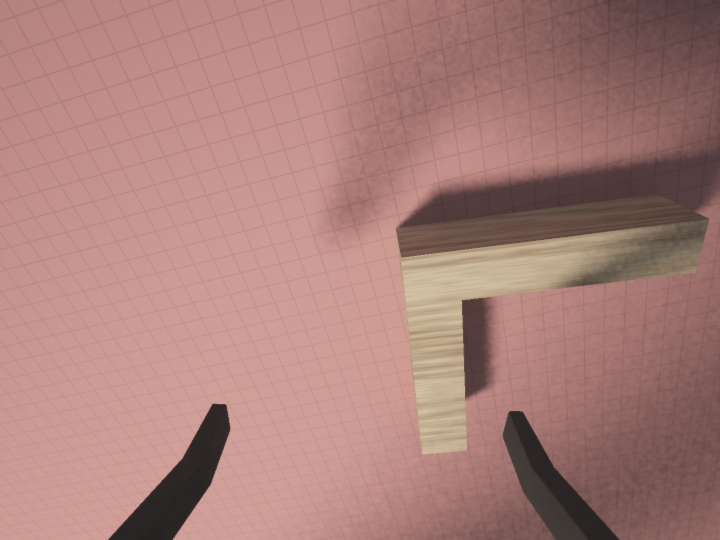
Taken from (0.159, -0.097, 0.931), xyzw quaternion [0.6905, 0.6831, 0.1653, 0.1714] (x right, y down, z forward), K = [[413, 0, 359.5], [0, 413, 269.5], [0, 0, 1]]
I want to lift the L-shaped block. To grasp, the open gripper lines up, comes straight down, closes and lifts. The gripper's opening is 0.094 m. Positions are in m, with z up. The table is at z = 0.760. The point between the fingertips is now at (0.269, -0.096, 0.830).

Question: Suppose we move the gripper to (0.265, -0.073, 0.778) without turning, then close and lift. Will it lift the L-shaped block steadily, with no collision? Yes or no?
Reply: Yes

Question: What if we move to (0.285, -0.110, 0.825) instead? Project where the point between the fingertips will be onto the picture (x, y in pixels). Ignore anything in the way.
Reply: (328, 442)

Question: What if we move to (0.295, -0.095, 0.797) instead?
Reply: (369, 403)

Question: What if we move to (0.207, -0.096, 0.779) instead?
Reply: (365, 197)

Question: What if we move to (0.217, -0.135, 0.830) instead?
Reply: (230, 288)

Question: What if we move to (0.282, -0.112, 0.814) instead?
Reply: (327, 412)

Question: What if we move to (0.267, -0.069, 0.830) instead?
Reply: (448, 415)
